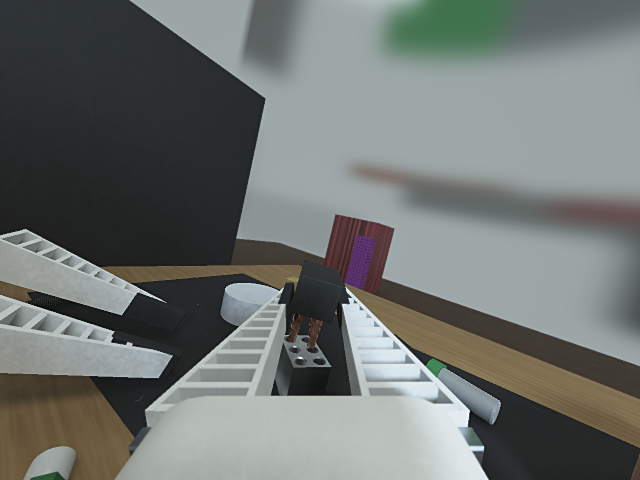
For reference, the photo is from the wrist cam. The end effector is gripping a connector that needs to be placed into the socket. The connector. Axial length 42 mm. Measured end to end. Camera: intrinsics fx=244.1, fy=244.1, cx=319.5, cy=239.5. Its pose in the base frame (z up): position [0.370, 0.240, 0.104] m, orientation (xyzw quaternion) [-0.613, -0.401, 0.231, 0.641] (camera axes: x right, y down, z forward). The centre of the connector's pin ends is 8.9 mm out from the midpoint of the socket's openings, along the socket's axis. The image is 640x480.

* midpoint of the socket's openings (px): [303, 349]
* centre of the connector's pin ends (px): [302, 332]
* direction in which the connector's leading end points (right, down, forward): [-0.29, 0.95, 0.13]
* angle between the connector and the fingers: 93 degrees
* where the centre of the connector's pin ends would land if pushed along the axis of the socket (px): [299, 345]
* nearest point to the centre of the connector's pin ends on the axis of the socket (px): [306, 336]
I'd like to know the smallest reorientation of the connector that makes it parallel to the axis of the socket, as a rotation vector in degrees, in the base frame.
[1, -5, 0]
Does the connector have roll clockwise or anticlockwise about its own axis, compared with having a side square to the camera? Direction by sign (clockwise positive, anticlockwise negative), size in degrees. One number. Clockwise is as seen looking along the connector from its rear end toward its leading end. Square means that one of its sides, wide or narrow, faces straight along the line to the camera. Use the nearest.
-5
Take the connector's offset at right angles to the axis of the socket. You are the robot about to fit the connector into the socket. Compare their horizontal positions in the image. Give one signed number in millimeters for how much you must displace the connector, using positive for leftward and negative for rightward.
-3 mm
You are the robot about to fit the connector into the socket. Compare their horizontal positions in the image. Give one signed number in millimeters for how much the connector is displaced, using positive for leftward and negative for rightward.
+3 mm
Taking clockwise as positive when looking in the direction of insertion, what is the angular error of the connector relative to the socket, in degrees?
21°
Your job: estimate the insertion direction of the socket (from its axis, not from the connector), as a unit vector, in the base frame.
[0.00, 0.00, -1.00]
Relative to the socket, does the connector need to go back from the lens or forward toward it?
Forward toward the lens, 3 mm.
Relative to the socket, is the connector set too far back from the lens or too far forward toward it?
Too far back from the lens, 3 mm.
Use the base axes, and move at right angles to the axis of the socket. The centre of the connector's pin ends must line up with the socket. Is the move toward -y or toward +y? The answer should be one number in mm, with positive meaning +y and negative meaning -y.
+1
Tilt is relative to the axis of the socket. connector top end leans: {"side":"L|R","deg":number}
{"side":"R","deg":4}
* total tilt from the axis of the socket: 5 degrees
